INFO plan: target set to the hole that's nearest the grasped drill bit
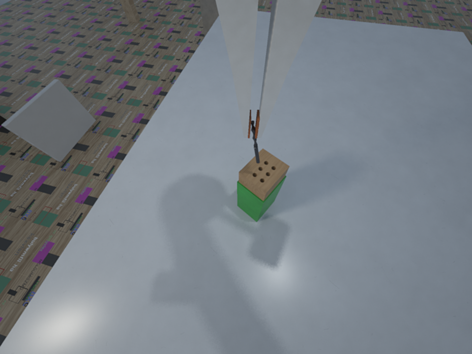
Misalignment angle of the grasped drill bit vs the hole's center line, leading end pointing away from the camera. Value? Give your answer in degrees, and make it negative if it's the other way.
-1

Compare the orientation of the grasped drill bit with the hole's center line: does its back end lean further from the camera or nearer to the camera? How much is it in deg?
Further, 1°

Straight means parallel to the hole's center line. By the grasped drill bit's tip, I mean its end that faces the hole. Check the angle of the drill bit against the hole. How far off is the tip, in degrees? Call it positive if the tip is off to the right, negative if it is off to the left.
+11°

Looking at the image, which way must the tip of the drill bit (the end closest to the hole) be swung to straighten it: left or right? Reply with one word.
left

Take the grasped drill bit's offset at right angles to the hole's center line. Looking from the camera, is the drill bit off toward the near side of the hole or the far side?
Far side

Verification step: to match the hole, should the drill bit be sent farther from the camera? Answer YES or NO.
NO

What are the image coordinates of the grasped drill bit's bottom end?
(258, 162)

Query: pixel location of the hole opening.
(254, 174)

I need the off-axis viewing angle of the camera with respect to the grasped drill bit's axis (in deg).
36°

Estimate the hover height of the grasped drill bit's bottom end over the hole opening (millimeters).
24.6 mm

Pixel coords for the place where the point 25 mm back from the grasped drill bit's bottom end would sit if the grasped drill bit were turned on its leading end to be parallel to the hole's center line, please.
(260, 147)

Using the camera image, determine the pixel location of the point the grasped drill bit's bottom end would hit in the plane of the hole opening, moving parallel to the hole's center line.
(256, 173)
